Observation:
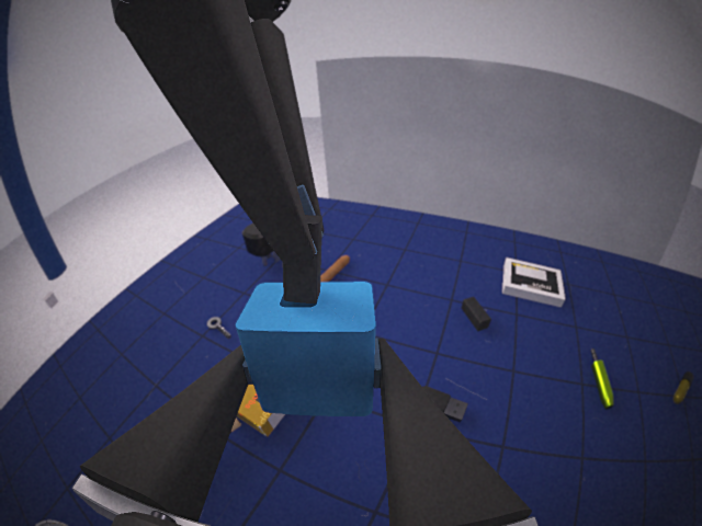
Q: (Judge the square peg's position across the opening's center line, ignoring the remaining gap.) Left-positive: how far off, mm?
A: -1 mm
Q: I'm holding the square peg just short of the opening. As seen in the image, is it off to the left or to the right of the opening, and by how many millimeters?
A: To the right, 1 mm
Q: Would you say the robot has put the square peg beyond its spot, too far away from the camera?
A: No
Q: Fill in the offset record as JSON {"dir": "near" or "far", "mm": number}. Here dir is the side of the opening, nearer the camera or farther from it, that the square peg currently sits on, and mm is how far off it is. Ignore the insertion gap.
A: {"dir": "near", "mm": 1}
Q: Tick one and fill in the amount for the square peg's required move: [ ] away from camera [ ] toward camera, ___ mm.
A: Away from camera, 1 mm
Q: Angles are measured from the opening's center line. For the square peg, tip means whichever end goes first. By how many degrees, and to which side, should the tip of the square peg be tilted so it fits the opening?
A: 6° to the right
